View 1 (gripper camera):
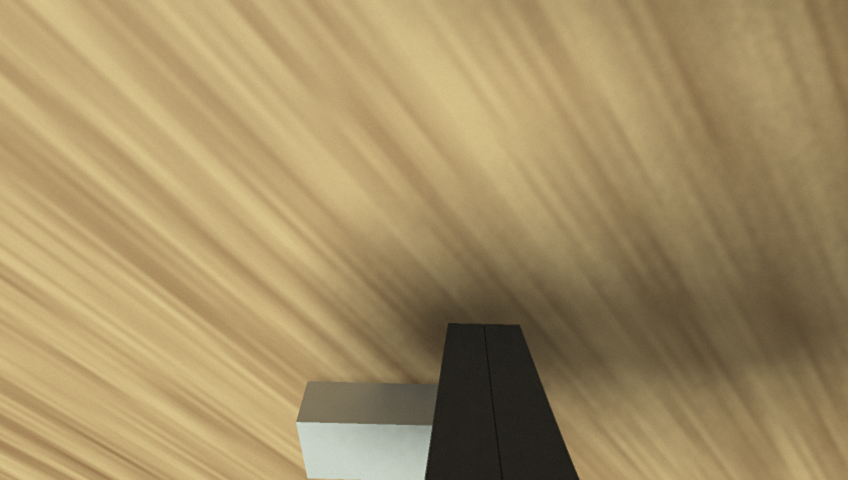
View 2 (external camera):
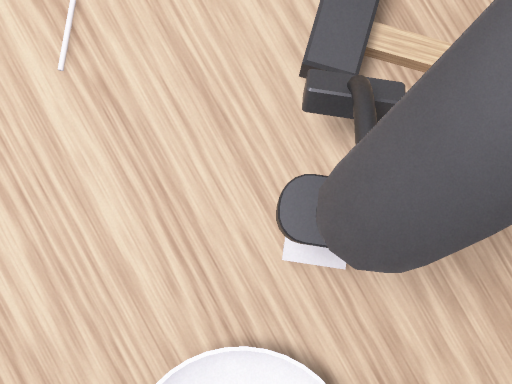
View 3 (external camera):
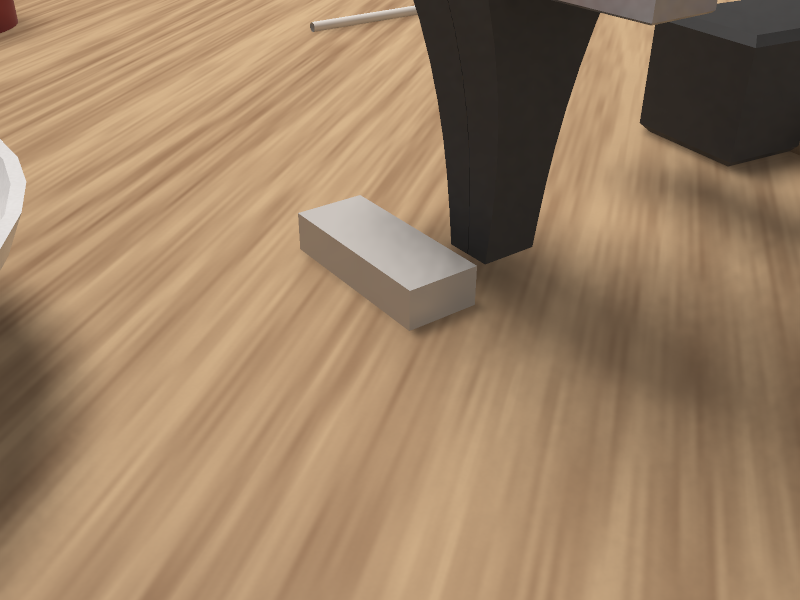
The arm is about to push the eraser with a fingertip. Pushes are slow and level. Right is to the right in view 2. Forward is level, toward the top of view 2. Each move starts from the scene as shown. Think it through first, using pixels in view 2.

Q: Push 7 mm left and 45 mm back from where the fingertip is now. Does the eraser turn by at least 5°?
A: Center of mass: (314, 251)
Path: (335, 221) to (327, 276)
Looking along the push, its line passes 13 mm left of the center of mass.
Pushing on the left turns it clockwise.
Answer: Yes.

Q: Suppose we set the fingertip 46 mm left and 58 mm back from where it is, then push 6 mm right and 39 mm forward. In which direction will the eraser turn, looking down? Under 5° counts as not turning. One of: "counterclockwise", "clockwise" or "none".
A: Center of mass: (314, 251)
Path: (279, 292) to (286, 244)
Looking along the push, its line passes 24 mm left of the center of mass.
Pushing on the left turns it clockwise.
Answer: clockwise
